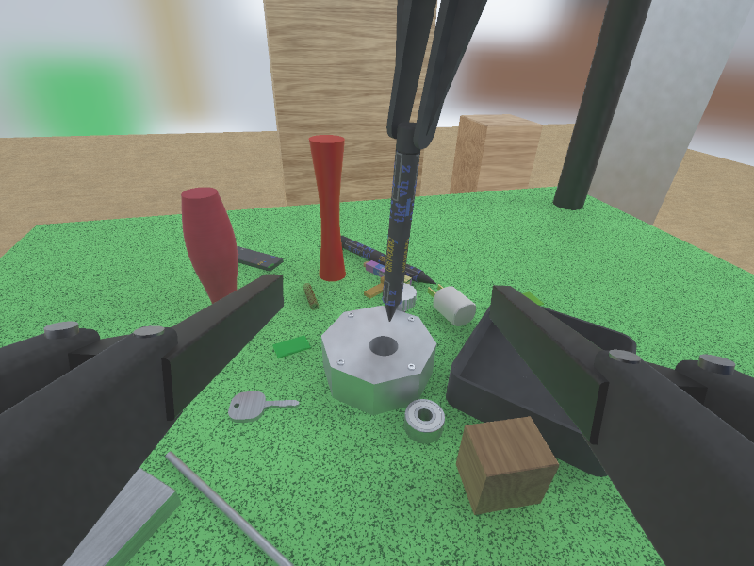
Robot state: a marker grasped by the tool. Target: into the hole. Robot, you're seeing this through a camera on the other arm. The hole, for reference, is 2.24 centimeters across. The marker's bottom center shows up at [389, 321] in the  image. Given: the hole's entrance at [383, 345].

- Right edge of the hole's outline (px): [398, 346]
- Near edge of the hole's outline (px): [383, 355]
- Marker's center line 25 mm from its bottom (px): [392, 296]
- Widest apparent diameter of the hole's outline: 29 px
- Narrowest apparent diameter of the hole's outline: 20 px
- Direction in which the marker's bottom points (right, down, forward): [-0.07, 0.82, 0.57]
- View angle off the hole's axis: 48 degrees
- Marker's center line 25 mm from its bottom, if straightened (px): [391, 295]
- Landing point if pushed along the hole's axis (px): [389, 330]

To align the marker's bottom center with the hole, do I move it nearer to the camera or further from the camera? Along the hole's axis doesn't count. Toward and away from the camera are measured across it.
Nearer

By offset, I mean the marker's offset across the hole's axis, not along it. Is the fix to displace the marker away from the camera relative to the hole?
No

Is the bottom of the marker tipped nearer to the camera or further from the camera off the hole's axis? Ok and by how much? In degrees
2 degrees further

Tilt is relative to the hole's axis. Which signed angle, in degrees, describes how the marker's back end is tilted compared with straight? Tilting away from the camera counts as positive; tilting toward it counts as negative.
-2°

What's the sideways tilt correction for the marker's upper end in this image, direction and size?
Left, 2°

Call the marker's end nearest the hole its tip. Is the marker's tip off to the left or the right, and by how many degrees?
The left, 2°
